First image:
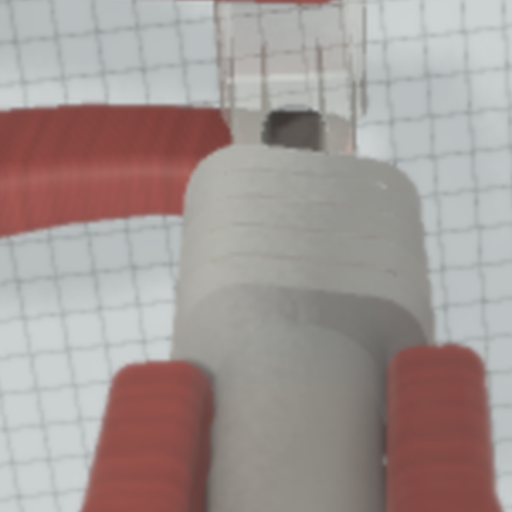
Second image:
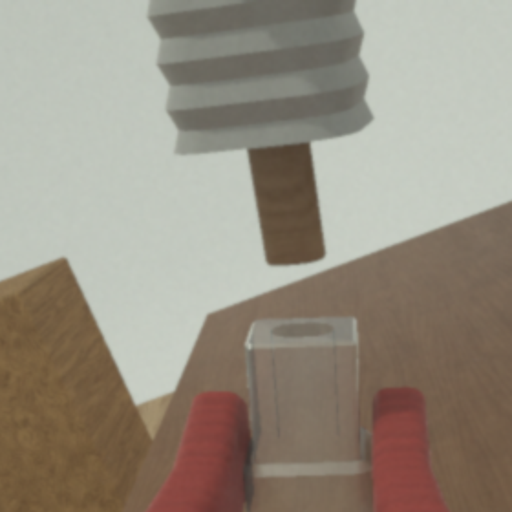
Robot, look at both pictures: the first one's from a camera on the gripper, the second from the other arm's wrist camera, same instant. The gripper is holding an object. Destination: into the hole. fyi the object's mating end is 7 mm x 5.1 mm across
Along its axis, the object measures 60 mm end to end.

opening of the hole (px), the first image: [294, 142]
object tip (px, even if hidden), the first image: [295, 191]
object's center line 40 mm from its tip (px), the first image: [297, 458]
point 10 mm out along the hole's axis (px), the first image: [296, 204]
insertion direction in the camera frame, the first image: [-0.03, -0.69, 0.73]
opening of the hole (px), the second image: [302, 329]
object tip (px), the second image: [296, 259]
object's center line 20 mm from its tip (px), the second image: [267, 72]
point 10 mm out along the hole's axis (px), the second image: [297, 244]
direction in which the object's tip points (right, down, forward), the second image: [0.12, 0.89, 0.44]
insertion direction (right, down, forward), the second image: [0.03, 0.90, 0.43]
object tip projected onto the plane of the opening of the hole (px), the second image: [300, 330]
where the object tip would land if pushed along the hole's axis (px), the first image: [293, 140]
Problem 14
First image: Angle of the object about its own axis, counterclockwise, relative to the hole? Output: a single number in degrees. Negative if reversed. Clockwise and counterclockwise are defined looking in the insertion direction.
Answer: -10
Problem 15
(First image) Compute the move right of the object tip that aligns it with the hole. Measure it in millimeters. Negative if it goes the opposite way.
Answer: 0.1
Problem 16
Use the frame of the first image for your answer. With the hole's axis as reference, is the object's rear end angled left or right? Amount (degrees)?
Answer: left, 1°
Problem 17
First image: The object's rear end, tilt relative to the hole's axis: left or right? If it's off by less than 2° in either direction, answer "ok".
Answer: ok
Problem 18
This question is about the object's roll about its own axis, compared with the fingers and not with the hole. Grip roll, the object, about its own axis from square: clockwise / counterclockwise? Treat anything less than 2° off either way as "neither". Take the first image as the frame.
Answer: clockwise
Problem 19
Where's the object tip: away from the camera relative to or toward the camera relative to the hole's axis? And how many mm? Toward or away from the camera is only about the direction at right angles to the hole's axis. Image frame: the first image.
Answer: toward, 0.2 mm
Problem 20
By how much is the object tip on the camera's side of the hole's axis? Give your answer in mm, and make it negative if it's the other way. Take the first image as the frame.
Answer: 0.2
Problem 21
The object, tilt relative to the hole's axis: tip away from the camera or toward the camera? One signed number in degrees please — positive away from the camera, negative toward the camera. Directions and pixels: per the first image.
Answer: 5
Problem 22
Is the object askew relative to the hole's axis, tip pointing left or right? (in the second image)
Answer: right
